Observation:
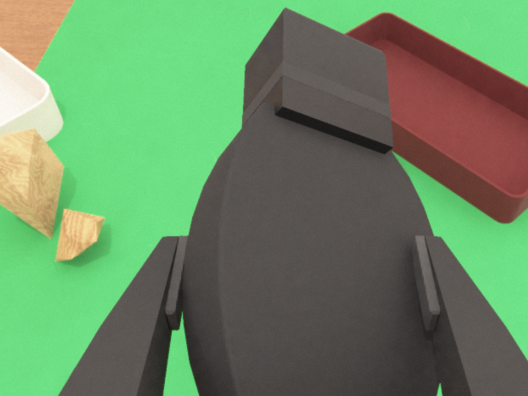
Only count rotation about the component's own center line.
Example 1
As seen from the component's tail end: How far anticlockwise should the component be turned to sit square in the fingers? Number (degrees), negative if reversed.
30

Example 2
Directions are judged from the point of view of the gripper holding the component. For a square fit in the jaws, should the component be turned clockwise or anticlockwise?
anticlockwise

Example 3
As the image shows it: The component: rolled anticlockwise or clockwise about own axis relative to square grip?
clockwise
